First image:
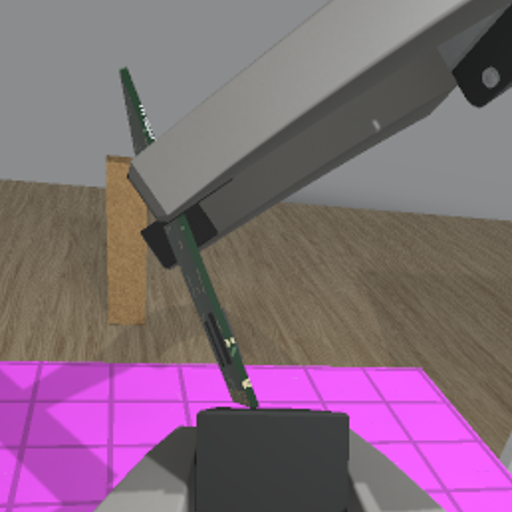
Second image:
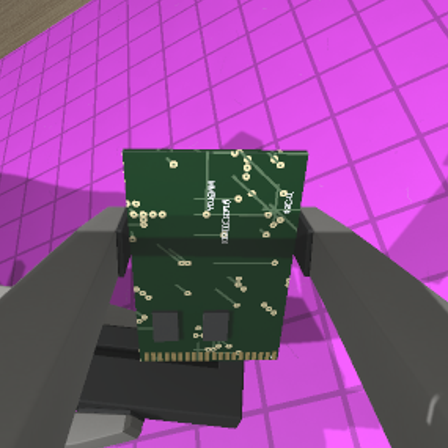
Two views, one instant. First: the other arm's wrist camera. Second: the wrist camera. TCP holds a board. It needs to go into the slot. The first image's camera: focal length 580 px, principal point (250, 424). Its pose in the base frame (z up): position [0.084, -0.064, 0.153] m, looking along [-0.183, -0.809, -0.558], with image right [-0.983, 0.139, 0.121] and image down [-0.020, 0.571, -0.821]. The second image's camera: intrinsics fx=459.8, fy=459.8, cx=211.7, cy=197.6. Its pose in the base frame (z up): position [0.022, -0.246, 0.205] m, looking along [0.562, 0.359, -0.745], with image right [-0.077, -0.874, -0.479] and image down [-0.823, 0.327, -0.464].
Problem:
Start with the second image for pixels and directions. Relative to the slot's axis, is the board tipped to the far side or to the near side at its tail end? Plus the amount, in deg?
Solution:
Far side, 23°

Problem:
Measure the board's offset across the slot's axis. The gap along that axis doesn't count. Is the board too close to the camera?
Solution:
Yes.

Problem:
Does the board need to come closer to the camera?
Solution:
No.

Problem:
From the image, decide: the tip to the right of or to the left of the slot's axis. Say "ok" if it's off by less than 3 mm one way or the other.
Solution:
Right

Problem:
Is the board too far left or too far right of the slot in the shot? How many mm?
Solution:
Right, 18.2 mm

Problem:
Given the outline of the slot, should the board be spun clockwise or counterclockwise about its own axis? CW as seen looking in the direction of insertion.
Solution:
Clockwise

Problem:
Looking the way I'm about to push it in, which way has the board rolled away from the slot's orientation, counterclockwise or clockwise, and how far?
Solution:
Counterclockwise, 6°.

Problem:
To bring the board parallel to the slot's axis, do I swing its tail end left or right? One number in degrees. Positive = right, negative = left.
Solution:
2
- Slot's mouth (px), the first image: (247, 408)
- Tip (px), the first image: (244, 403)
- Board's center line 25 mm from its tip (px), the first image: (205, 304)
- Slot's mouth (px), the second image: (148, 355)
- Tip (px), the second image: (209, 358)
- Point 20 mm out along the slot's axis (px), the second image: (145, 332)
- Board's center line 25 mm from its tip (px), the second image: (211, 298)
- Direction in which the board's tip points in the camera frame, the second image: [-0.03, 0.85, 0.53]
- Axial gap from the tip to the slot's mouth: 0.9 mm
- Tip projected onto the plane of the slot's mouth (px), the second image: (208, 359)
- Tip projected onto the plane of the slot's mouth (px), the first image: (244, 407)
